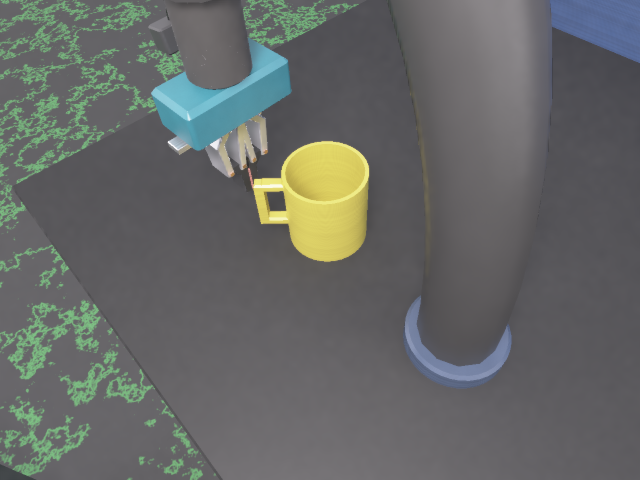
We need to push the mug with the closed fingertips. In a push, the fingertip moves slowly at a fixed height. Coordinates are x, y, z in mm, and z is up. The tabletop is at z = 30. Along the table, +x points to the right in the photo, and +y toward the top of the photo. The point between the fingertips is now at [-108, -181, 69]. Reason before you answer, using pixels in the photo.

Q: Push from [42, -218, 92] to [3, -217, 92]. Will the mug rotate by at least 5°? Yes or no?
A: Center of mass: [320, 207]
Path: [396, 189] to [355, 189]
The line of the push goes through the center of mass.
That leaves almost no lever to turn it.
Answer: No
